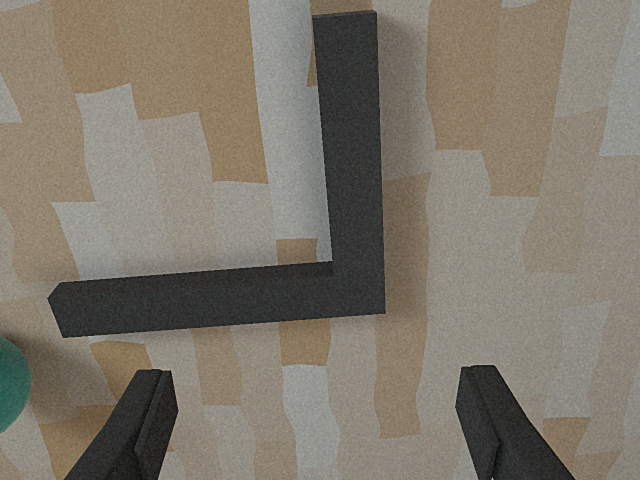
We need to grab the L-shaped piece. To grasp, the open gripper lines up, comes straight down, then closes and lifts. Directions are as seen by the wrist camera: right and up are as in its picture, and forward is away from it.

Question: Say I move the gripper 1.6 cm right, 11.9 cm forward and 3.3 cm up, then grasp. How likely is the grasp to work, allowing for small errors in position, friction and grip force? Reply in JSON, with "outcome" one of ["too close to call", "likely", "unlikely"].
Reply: {"outcome": "too close to call"}
